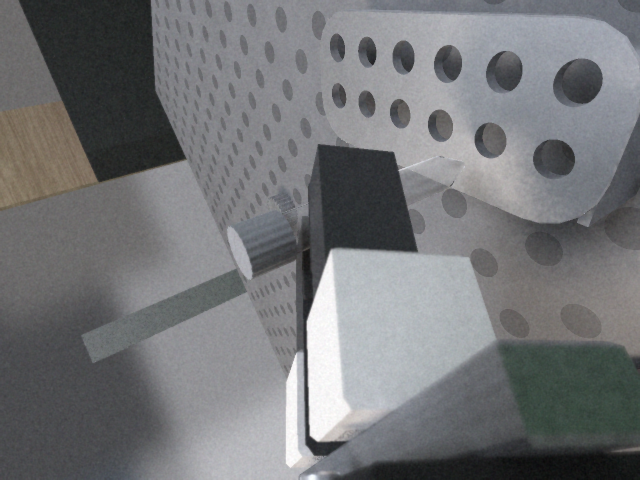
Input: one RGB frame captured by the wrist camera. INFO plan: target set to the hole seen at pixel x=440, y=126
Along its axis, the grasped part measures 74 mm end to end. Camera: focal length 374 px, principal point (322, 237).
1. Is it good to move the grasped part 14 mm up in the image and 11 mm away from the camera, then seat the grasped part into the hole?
Yes. It's already straight, so go ahead.
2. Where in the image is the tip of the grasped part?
(461, 164)
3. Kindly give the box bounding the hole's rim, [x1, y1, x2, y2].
[427, 109, 453, 141]
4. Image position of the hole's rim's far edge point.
(428, 131)
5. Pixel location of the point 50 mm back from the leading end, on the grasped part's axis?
(328, 217)
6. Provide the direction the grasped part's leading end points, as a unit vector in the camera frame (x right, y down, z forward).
[0.83, -0.35, 0.44]
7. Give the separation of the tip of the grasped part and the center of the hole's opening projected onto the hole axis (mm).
8 mm
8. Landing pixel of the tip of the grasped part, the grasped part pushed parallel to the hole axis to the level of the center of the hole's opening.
(478, 157)
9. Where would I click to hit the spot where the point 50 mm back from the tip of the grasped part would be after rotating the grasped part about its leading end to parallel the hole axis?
(329, 219)
